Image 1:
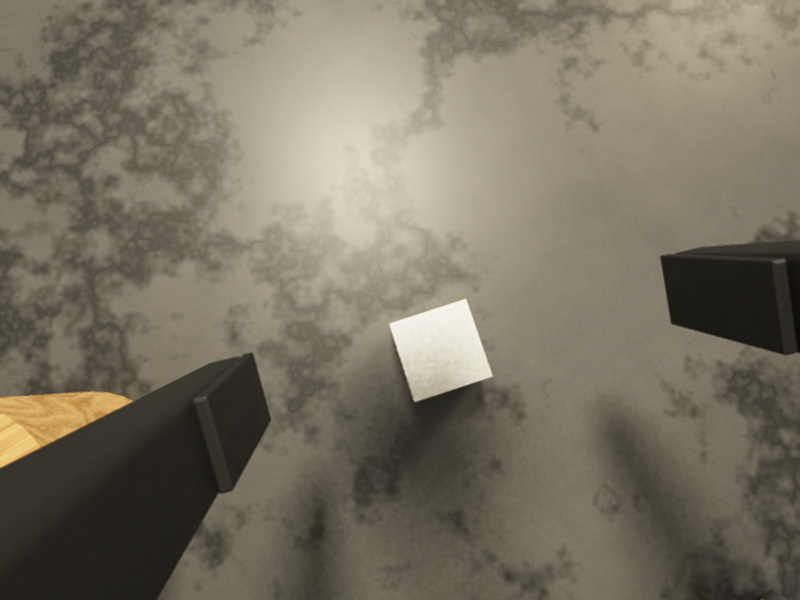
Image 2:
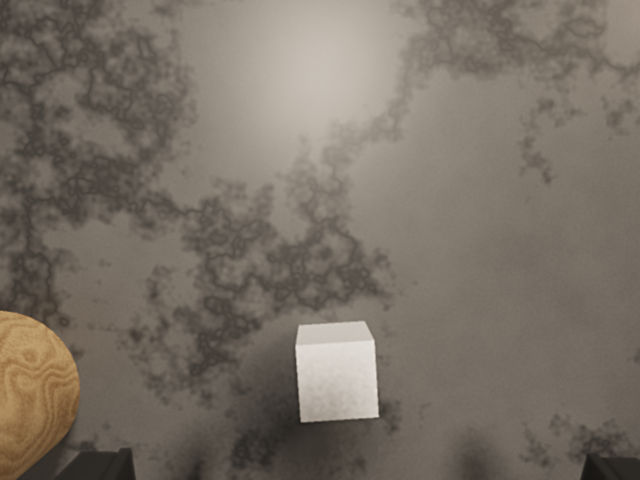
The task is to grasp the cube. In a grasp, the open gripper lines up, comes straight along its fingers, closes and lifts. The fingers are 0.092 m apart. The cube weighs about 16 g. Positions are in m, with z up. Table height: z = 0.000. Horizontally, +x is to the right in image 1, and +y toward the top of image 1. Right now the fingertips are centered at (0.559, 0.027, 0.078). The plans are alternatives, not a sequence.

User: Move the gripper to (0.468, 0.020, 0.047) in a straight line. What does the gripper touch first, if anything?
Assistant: The wooden cylinder

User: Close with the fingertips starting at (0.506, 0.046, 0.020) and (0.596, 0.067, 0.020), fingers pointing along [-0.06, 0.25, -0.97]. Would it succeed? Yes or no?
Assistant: No

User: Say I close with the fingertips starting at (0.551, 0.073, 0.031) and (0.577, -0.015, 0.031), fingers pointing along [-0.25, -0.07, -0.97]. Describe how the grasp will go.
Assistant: The fingers miss it, and close on air.

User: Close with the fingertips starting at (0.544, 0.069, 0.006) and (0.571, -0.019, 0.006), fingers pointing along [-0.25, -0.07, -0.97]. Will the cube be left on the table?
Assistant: No

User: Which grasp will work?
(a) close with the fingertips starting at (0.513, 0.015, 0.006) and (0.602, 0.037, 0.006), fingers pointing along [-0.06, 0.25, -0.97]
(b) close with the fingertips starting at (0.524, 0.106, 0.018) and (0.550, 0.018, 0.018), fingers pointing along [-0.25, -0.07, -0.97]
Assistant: (a)

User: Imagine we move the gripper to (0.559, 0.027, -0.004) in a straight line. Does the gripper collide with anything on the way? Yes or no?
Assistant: Yes

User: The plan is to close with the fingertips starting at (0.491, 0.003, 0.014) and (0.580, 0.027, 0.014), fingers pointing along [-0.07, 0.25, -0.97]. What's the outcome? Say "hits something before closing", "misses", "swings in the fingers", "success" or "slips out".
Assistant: success
